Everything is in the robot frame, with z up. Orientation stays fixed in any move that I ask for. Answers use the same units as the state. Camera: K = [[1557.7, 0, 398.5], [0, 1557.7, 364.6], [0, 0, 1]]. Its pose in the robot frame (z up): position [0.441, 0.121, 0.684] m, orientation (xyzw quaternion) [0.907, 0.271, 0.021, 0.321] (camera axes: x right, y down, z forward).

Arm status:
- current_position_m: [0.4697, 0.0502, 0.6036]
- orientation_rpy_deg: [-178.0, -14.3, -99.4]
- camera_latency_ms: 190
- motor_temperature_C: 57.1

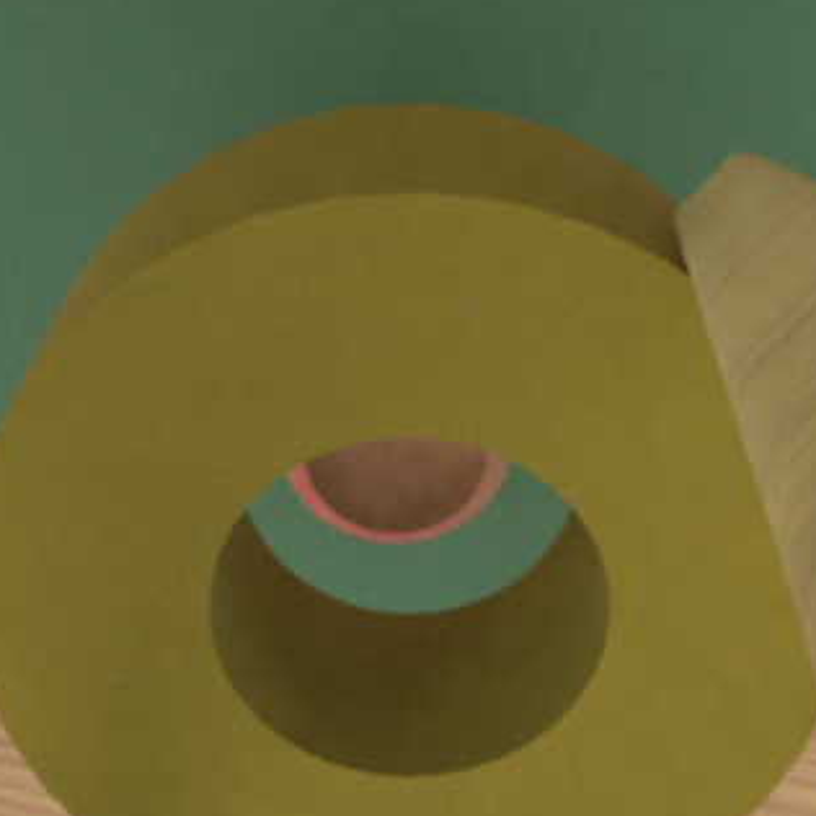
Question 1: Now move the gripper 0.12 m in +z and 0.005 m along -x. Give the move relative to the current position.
[-0.0050, 0.0000, 0.1200]
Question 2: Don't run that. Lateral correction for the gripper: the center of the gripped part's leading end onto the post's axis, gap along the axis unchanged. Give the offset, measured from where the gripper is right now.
[-0.0015, 0.0005, -0.0001]
